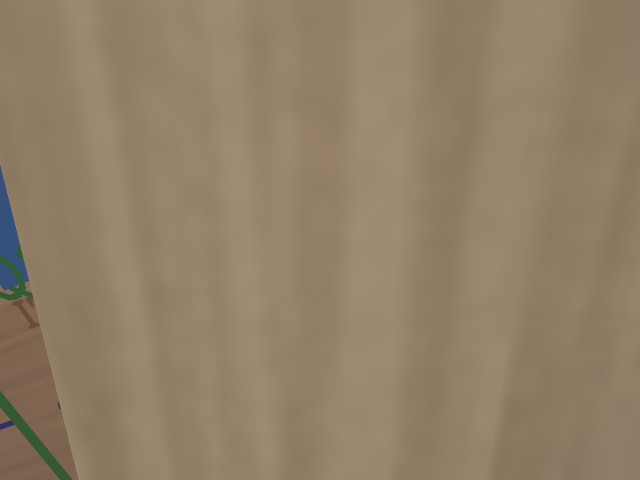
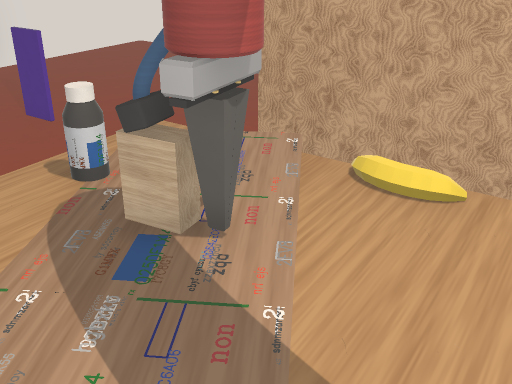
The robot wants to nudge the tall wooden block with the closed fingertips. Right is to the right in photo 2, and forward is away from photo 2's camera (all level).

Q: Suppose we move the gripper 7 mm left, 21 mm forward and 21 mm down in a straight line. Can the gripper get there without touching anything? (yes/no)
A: no
